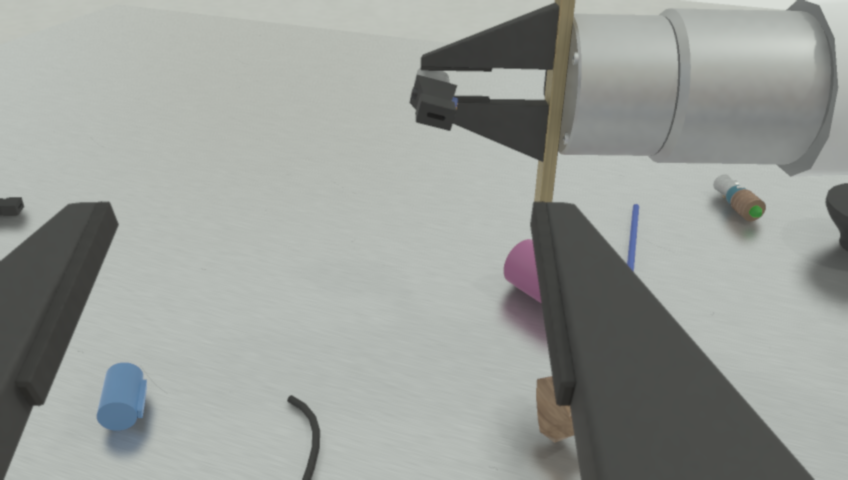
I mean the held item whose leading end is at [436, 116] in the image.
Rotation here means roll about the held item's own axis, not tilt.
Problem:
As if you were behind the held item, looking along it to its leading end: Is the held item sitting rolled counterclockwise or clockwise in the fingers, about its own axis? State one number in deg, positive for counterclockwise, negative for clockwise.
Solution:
13.8
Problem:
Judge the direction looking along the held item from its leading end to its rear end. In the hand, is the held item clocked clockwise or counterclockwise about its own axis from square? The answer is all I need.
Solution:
clockwise
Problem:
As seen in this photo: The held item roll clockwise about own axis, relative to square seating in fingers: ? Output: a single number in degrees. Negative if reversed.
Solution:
13.8
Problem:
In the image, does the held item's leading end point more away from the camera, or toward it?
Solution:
toward
